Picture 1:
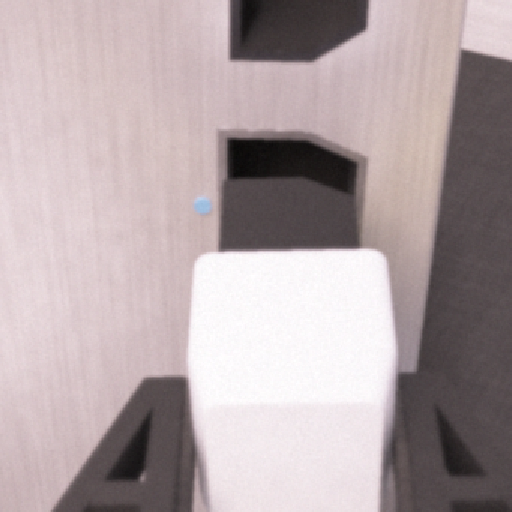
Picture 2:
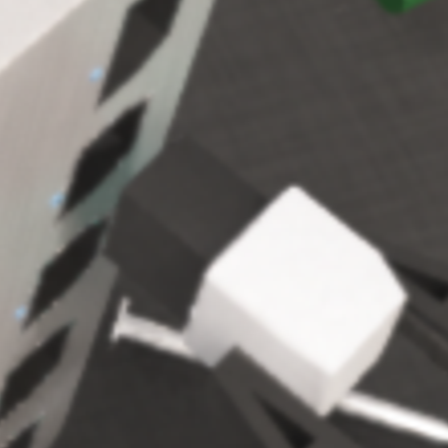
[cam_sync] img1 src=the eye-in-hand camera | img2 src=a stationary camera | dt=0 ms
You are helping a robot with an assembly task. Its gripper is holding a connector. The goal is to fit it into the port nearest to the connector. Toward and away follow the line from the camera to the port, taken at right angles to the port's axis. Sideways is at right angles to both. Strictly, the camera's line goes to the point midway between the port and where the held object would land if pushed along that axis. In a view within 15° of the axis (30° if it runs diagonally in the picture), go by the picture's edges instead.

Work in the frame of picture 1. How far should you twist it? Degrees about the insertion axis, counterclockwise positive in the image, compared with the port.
-3
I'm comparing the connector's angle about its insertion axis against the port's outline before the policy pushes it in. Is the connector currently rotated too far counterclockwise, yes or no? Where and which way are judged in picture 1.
Yes.
